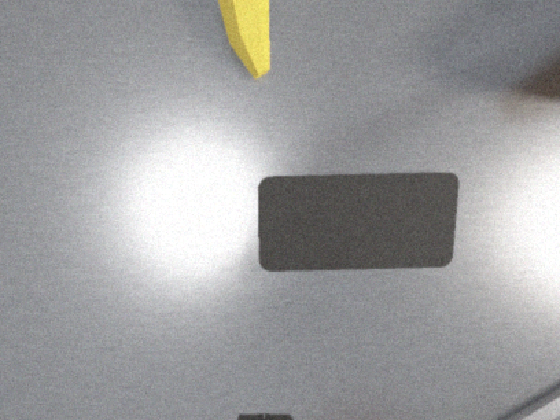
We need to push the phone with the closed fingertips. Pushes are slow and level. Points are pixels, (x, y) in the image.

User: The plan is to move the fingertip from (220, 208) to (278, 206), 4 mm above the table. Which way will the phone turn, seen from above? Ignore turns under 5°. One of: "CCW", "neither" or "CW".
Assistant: neither
